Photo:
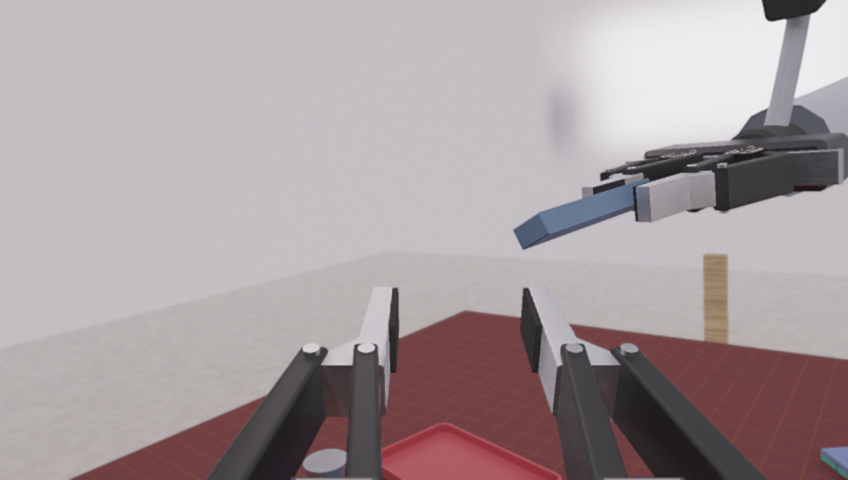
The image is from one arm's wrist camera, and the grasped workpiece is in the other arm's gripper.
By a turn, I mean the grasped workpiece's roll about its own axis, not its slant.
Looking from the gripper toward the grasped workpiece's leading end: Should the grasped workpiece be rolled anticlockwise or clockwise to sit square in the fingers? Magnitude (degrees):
Anticlockwise, 27°

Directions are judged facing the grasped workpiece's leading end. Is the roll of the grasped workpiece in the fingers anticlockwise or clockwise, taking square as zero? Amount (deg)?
Anticlockwise, 27°

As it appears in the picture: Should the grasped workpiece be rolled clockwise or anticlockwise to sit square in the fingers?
Clockwise
